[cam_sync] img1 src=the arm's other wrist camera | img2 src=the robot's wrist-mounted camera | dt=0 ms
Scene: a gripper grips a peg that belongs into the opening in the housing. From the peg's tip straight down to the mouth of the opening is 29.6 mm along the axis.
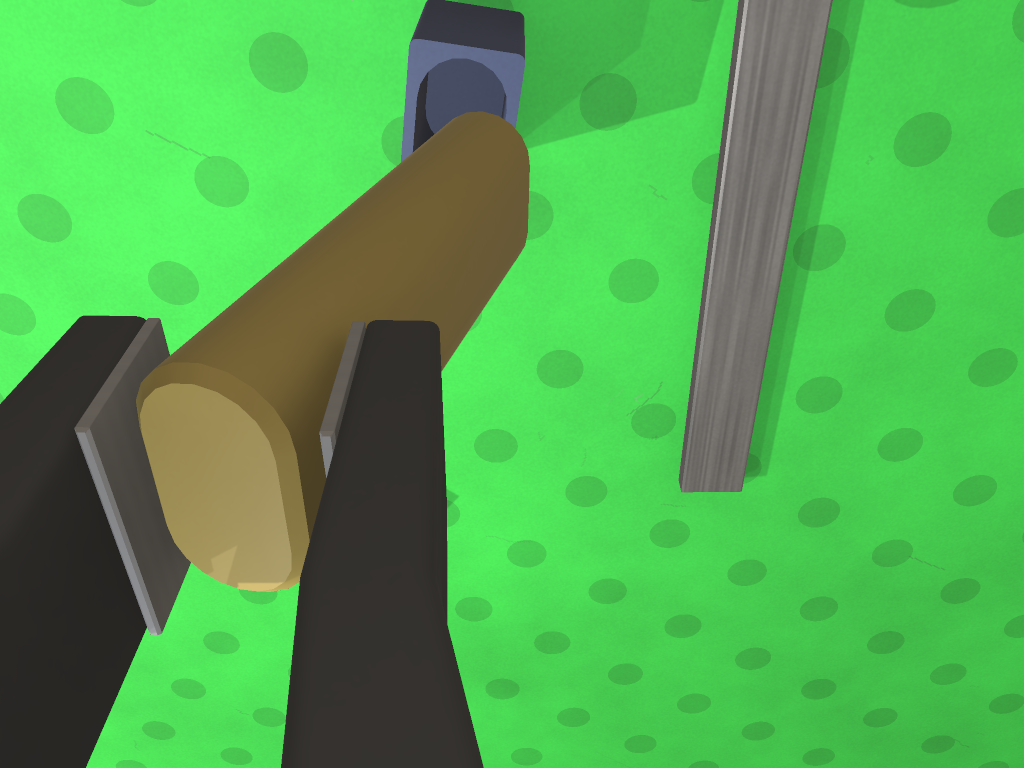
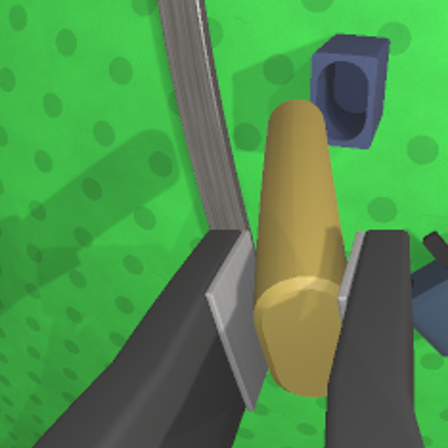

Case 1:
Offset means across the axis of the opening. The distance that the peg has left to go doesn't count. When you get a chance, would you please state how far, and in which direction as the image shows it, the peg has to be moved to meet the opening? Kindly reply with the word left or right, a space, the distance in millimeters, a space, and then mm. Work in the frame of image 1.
left 5.5 mm

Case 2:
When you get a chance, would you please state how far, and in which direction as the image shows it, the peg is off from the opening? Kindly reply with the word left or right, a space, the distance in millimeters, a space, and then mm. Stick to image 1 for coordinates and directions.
right 5.5 mm

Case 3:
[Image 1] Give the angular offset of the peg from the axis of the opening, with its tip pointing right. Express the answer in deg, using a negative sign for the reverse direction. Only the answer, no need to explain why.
16

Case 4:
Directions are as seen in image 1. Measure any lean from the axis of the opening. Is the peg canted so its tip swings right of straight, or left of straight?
Right

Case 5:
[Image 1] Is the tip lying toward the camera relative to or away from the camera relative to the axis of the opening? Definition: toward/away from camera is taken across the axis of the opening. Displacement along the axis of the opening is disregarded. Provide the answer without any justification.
toward

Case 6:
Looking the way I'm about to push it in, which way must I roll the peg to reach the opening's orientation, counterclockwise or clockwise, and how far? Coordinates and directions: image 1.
Clockwise, 7°.

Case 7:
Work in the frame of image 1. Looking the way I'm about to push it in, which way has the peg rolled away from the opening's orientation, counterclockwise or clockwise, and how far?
Counterclockwise, 7°.

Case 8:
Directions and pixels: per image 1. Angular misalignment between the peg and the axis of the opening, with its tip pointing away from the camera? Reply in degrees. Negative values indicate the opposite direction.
0
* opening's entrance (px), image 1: (458, 132)
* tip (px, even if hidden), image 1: (484, 191)
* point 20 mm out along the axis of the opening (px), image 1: (451, 175)
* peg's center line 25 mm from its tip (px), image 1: (426, 257)
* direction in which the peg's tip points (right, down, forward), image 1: [0.28, -0.53, 0.80]
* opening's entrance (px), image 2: (341, 101)
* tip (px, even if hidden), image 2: (298, 142)
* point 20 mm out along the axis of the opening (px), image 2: (327, 124)
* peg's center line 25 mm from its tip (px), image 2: (300, 187)
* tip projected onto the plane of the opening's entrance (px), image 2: (324, 106)
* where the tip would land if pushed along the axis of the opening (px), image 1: (490, 125)
